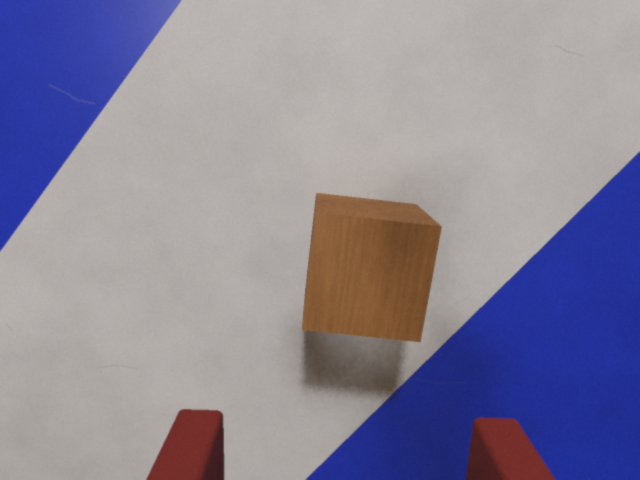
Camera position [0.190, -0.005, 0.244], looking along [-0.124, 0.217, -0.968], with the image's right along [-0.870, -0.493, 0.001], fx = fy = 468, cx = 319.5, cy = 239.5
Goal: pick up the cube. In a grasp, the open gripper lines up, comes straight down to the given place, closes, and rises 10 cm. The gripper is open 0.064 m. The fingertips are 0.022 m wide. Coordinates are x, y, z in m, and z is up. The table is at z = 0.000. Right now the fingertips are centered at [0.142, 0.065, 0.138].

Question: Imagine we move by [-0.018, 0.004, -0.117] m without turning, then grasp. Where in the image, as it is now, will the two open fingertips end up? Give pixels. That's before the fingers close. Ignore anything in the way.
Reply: [297, 311] and [421, 315]

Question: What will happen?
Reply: It's held firmly, and lifts cleanly.
